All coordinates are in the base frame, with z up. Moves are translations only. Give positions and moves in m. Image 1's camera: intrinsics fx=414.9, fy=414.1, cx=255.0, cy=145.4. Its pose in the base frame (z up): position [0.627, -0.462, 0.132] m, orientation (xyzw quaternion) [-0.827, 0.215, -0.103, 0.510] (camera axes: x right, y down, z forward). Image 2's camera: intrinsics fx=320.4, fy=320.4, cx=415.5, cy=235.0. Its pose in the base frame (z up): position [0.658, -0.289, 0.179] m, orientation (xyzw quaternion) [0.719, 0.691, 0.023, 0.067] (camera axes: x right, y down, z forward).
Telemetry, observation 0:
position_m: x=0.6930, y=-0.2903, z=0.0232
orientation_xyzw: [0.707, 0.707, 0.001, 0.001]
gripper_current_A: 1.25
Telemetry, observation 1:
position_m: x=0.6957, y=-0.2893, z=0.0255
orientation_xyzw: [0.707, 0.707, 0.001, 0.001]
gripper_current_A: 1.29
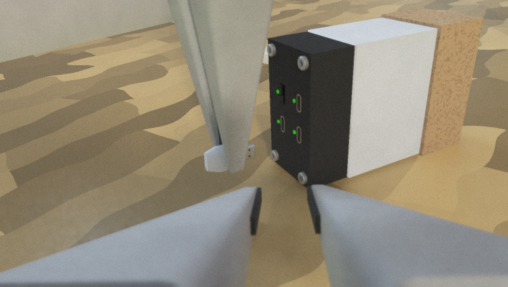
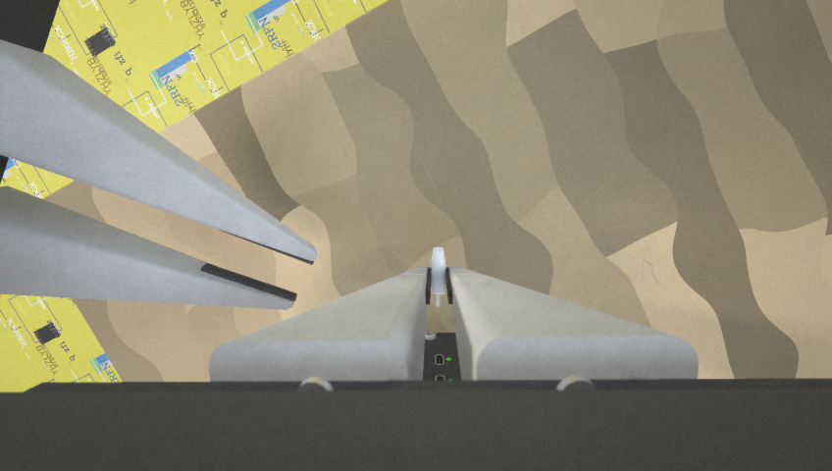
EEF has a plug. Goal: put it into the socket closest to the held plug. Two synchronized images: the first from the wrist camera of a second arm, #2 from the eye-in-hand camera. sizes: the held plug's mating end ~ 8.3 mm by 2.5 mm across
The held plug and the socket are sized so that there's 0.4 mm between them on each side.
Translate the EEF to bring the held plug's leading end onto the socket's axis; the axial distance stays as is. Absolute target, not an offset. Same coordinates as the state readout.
x=0.6957, y=-0.2896, z=0.0274
